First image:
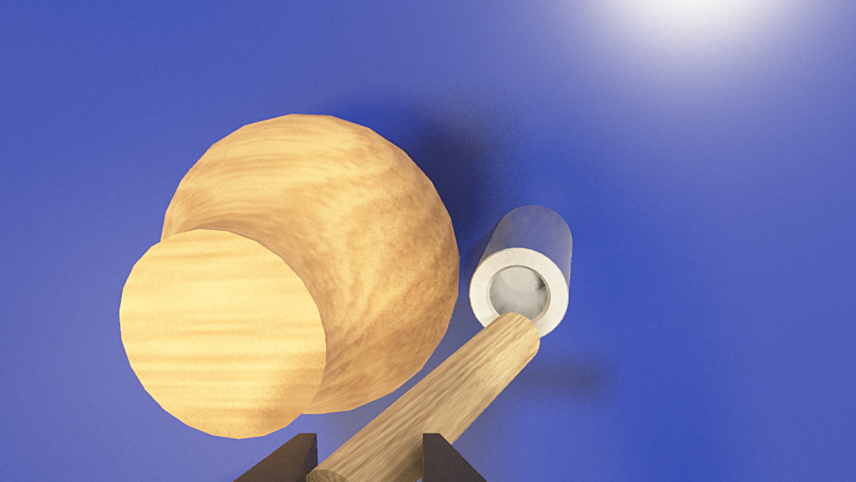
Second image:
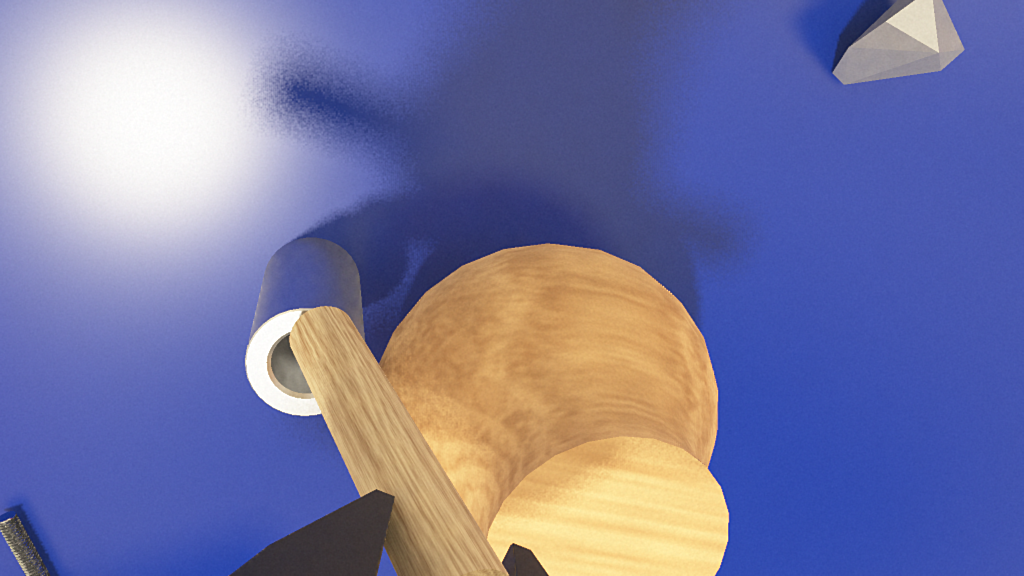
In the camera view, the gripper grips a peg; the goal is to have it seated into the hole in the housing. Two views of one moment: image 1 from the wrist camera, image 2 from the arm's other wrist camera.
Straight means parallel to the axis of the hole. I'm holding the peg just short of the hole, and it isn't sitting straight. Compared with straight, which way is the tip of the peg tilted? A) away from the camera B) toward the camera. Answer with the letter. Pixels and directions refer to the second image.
B
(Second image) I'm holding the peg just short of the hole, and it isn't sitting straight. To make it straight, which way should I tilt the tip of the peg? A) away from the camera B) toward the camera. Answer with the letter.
A
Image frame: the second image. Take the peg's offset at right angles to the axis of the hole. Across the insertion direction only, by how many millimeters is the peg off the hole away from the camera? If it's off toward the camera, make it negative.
-9.9 mm
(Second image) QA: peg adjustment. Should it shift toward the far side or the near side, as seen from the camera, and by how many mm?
Far side, 9.9 mm
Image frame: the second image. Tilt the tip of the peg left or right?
Right
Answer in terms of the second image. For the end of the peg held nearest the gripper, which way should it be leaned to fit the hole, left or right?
left
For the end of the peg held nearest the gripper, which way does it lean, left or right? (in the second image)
right
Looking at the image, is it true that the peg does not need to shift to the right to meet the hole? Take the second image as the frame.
Yes
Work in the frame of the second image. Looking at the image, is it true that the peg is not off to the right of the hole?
No
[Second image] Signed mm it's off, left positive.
-3.2 mm
